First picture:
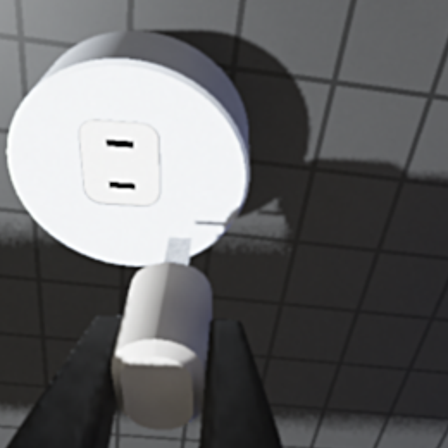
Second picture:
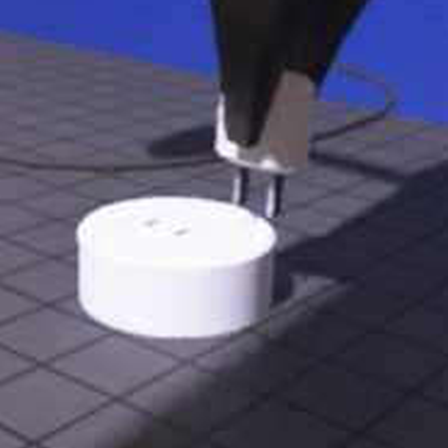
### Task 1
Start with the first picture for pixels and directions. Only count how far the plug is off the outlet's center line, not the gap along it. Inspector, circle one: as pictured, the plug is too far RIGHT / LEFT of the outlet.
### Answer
Right

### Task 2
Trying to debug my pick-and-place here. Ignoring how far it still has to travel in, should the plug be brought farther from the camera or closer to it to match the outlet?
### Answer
Closer

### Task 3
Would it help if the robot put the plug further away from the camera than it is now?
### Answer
No

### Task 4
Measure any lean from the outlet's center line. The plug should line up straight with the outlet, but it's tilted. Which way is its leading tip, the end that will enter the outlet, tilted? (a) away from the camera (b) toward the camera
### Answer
b

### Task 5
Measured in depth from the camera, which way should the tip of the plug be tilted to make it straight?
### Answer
Away from the camera

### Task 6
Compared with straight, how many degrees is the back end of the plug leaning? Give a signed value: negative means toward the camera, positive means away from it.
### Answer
+3°
